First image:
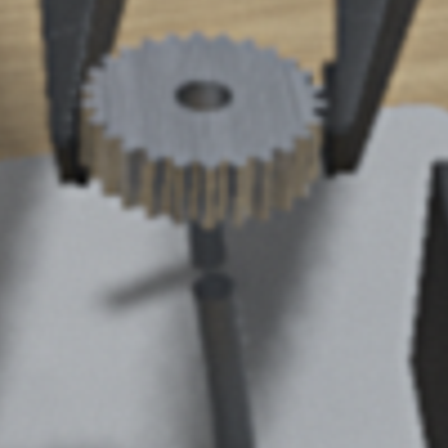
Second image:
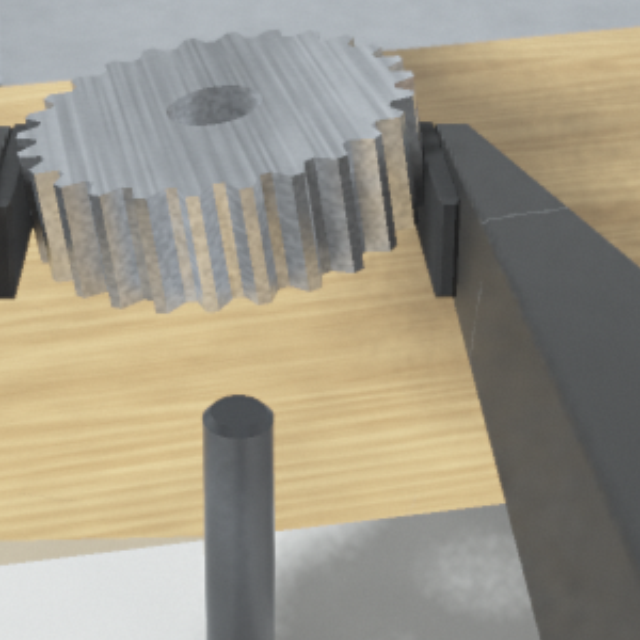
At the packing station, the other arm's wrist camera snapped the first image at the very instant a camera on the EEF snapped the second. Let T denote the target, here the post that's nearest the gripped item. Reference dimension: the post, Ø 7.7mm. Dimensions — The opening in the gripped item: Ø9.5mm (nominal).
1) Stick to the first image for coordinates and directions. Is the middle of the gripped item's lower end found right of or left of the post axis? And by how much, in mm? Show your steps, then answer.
Lower end at x=201, y=153, post at x=213, y=283
Gap along the axis ≈ 24.9 mm
Pushed straight on, it lands at x=217, y=273
Its miss has a component of 5.0 px right
Scale that way ≈ 5.88 px/mm
Offset = 5.0 / 5.88 = 0.9 mm
=> right, 0.9 mm
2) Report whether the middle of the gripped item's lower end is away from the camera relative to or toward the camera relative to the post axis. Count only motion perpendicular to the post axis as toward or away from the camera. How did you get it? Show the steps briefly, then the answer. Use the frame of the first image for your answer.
The first image: lower end at x=201, y=153, post at x=213, y=283
The second image: lower end at x=232, y=209, post at x=238, y=410
Let g be the gap along the axis, d the offset away from the first image's camera, and s the offset to the right in the first image
s ≈ 0.8 mm
In the first image it looks 20.9 mm out along the axis: 0.78 g + 0.62 d = 20.9
In the second image it looks 19.4 mm out along the axis: 0.84 g - 0.54 d - 0.09 s = 19.4
Solving: g = 24.8 mm, d = 2.5 mm
=> away
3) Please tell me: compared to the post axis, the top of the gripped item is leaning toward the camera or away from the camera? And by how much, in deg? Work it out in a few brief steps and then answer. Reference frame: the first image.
Lower end at x=201, y=153
10 mm back along its center line: x=203, y=103
If it were straight, that would be at x=194, y=103
The difference has a component of 0.9 px toward the camera
At about 3.38 px/mm, that's 0.9 / 3.38 = 0.3 mm
Its top leans asin(0.3 / 10) = 2° that way, so its lower end points away from the camera
=> toward, 2°
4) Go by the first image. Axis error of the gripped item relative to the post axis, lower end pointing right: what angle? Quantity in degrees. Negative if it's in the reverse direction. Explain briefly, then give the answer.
Lower end at x=201, y=153
10 mm back along its center line: x=203, y=103
If it were straight, that would be at x=194, y=103
The difference has a component of 8.8 px right
At about 6.18 px/mm, that's 8.8 / 6.18 = 1.4 mm
Its top leans asin(1.4 / 10) = 8° that way, so its lower end points left
=> -8
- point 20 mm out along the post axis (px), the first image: x=200, y=187
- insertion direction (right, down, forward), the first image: [0.13, 0.89, 0.45]
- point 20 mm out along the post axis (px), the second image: x=236, y=241
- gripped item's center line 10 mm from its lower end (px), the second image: x=216, y=118
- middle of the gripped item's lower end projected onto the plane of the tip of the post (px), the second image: x=234, y=424
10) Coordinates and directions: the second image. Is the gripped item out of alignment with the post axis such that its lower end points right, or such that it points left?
right
